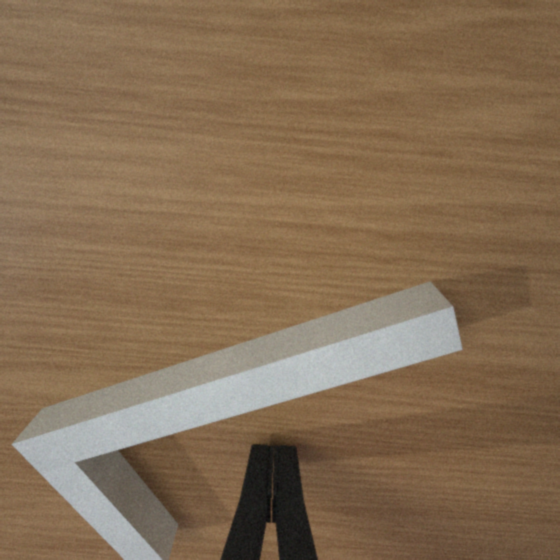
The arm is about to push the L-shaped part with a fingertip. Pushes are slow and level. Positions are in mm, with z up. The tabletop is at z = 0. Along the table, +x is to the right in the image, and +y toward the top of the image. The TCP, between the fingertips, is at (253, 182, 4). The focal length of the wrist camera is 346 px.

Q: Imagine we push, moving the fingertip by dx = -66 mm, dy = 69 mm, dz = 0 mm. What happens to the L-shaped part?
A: It slides, and turns counterclockwise by about 30° (seen from above).

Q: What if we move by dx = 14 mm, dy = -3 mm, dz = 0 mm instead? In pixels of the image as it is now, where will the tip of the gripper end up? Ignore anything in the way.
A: (309, 465)
